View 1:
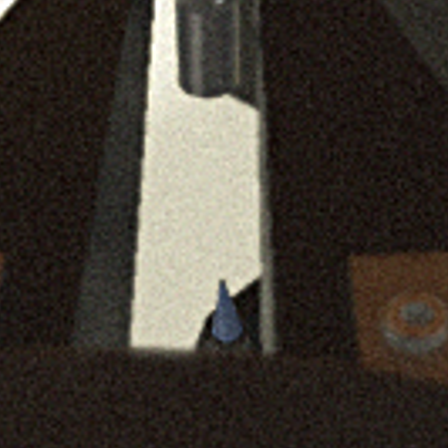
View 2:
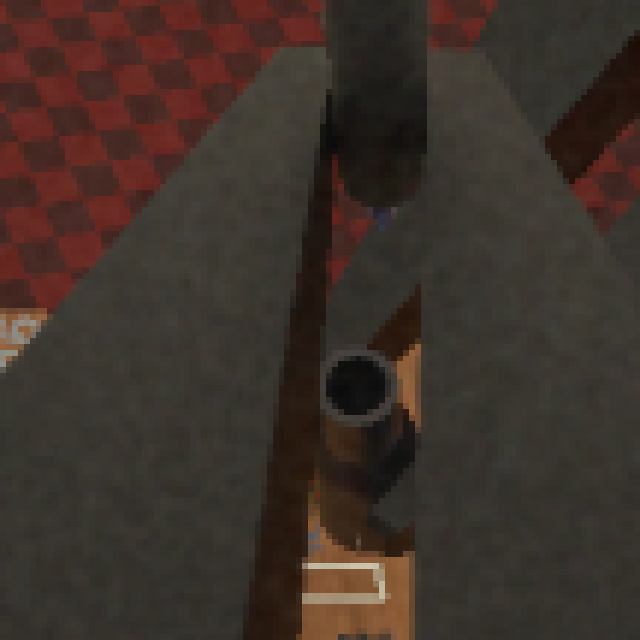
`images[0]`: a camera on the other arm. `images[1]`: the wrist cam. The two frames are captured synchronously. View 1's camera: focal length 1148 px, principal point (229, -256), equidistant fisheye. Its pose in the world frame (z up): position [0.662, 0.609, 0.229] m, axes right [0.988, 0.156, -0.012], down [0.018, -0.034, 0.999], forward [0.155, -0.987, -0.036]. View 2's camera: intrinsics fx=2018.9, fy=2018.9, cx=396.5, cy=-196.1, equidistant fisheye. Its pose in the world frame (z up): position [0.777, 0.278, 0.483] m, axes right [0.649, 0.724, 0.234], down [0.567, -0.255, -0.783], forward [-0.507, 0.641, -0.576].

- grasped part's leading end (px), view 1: (222, 281)
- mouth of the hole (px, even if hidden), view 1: (208, 79)
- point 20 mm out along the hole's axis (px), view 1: (210, 164)
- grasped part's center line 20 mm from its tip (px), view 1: (228, 340)
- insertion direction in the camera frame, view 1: [-0.01, -0.93, -0.36]
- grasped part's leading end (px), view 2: (384, 225)
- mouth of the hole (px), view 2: (356, 385)
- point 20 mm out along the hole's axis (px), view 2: (352, 332)
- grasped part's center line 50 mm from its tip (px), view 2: (377, 31)
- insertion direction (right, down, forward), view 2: [0.01, 0.58, 0.82]
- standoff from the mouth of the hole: 47.9 mm
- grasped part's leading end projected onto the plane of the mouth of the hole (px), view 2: (389, 372)
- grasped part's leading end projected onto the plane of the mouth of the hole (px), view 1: (218, 94)
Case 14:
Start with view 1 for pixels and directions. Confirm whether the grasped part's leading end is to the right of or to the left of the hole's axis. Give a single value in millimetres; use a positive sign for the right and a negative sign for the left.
1.8
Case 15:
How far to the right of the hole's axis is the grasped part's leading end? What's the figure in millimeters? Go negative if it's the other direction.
1.8
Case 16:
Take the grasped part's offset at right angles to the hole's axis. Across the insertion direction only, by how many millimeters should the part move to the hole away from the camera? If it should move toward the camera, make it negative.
+4.2 mm
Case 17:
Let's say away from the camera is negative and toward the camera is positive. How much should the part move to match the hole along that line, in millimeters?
-4.2 mm
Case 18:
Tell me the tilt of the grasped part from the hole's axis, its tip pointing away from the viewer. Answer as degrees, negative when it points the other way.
-3
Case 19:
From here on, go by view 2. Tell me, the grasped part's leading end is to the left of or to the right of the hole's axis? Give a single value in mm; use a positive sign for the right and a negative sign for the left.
4.3
